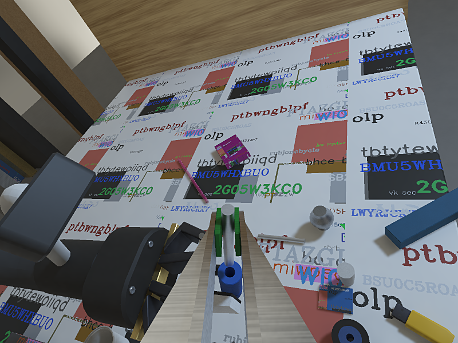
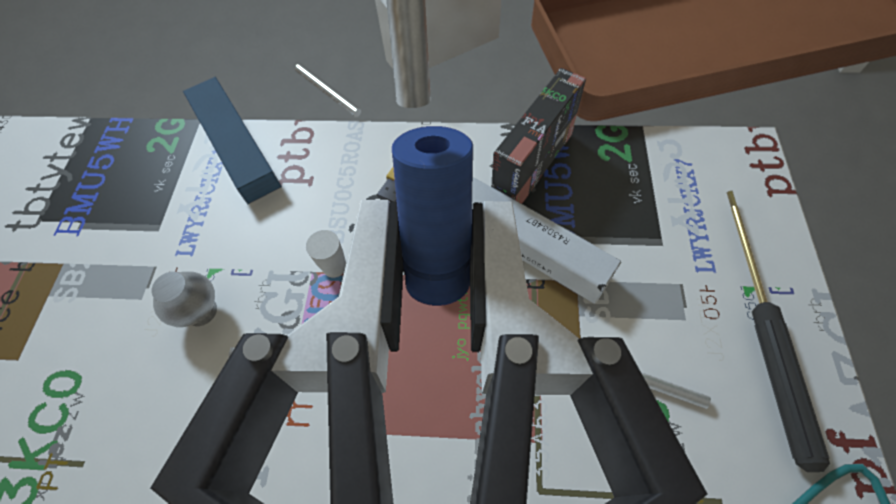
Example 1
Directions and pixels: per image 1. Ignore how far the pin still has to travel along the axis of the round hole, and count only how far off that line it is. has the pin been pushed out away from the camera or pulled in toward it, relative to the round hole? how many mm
pushed out away from the camera, 3 mm
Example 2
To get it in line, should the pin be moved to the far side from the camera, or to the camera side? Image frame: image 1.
To the camera side, 3 mm.
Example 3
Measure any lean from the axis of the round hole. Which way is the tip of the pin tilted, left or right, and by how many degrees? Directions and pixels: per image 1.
Left, 2 degrees
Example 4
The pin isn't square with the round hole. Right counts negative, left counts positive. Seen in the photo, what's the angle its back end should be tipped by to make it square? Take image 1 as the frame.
2°
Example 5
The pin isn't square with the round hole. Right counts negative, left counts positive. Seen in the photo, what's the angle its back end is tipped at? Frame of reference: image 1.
-2°
